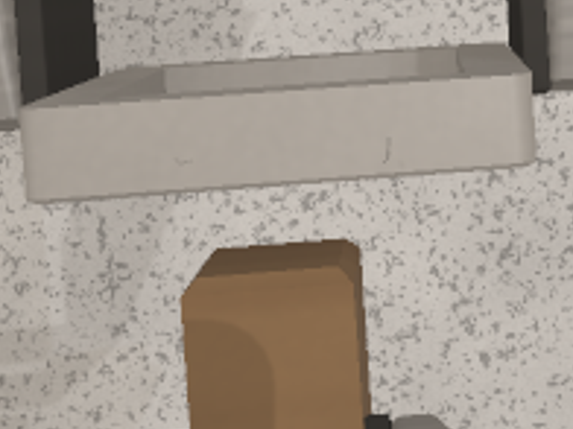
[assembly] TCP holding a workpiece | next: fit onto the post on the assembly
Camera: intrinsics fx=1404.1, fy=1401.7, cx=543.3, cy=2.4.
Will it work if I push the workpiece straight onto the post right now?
Yes. It's lined up and straight, so slide it straight on.
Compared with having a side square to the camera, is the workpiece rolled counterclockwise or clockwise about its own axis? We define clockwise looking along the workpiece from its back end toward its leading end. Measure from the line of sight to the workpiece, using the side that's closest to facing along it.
clockwise
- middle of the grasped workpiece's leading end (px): x=304, y=150
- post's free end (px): x=274, y=257
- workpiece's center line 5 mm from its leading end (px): x=299, y=74
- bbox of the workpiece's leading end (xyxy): [19, 110, 539, 207]
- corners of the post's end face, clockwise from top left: x=216, y=248, x=345, y=238, x=338, y=266, x=196, y=277
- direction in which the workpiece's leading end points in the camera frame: [0.06, 1.00, 0.04]
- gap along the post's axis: 6 mm
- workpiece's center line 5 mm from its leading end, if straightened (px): x=299, y=74
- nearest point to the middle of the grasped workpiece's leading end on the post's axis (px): x=268, y=161
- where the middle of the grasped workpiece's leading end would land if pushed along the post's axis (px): x=310, y=241
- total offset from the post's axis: 4 mm
